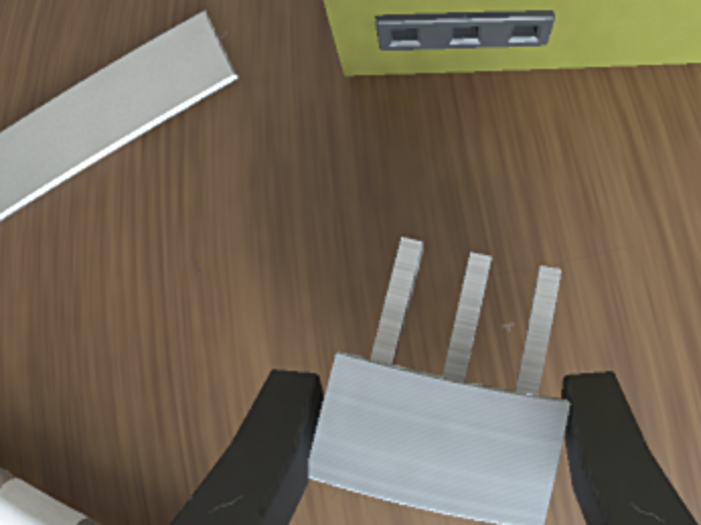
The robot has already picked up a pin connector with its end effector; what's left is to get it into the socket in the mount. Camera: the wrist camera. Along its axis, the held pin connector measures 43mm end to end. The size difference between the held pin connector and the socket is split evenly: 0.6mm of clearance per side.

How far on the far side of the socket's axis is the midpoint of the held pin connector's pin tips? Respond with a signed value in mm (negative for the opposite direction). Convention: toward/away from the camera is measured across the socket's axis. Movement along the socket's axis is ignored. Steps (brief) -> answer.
Tip at [480, 256], socket at [465, 35]
Gap along the axis ≈ 43.0 mm
Pushed straight in, it lands at [465, 40]
Its miss has a component of 5.1 px away from the camera
Scale that way ≈ 2.62 px/mm
Offset = 5.1 / 2.62 = 1.9 mm
Answer: 1.9
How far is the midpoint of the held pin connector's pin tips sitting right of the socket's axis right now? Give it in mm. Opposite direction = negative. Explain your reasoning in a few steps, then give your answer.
Tip at [480, 256], socket at [465, 35]
Gap along the axis ≈ 43.0 mm
Pushed straight in, it lands at [465, 40]
Its miss has a component of 0.7 px left
Scale that way ≈ 5.03 px/mm
Offset = 0.7 / 5.03 = 0.1 mm
Answer: -0.1
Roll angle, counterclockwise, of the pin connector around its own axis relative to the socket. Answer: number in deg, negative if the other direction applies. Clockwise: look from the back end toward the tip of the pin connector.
3
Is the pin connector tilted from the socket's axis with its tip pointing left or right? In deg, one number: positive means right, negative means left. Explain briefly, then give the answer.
Tip at [480, 256]
30 mm back along its center line: [442, 426]
If it were straight, that would be at [494, 429]
The difference has a component of 51.1 px left
At about 6.2 px/mm, that's 51.1 / 6.2 = 8.2 mm
Its back end leans asin(8.2 / 30) = 16° that way, so its tip points right
Answer: 16
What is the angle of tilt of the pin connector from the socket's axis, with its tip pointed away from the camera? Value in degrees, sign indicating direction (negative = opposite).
1
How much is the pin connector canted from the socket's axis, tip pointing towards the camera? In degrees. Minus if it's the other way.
-1
